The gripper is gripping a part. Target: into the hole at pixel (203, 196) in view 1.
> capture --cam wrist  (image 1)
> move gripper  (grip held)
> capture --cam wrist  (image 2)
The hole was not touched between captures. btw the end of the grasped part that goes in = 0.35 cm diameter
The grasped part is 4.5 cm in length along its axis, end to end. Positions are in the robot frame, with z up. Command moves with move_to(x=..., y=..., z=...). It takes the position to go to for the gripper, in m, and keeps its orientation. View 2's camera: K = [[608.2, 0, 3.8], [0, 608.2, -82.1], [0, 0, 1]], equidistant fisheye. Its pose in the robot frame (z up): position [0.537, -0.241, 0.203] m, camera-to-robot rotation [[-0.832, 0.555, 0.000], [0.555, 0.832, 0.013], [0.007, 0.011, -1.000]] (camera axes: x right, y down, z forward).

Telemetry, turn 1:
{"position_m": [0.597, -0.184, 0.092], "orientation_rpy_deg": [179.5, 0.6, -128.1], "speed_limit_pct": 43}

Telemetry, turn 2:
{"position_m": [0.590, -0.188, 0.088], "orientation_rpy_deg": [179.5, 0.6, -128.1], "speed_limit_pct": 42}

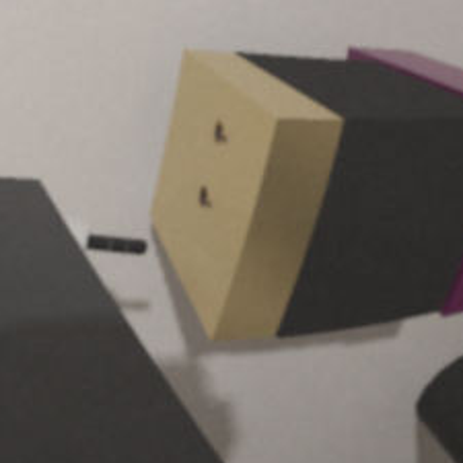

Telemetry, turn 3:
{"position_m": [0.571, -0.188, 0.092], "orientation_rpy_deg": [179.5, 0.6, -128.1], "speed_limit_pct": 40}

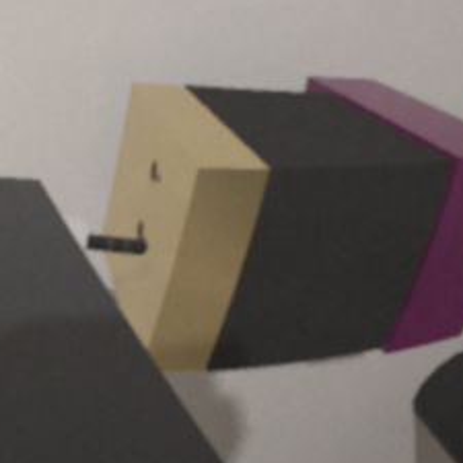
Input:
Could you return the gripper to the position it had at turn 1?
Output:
move_to(x=0.597, y=-0.184, z=0.092)
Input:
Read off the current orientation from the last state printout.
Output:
[179.5, 0.6, -128.1]
